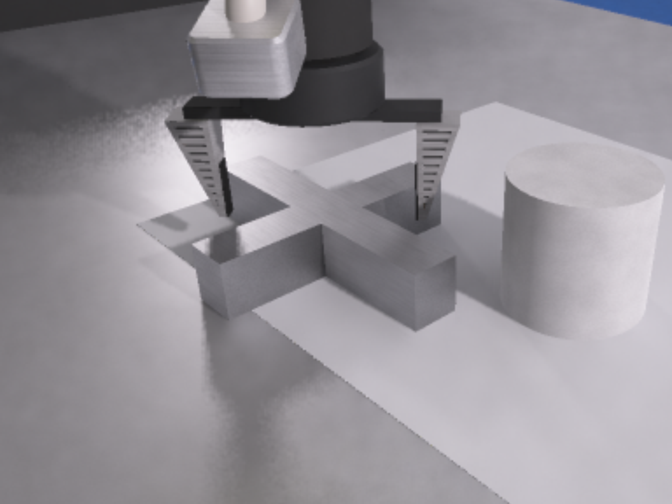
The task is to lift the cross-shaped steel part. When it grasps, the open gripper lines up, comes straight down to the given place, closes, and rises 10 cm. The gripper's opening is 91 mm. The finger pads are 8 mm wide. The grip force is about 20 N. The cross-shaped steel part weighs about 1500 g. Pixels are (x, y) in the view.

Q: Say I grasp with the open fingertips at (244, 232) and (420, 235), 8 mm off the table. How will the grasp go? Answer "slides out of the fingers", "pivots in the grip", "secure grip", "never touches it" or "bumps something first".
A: secure grip
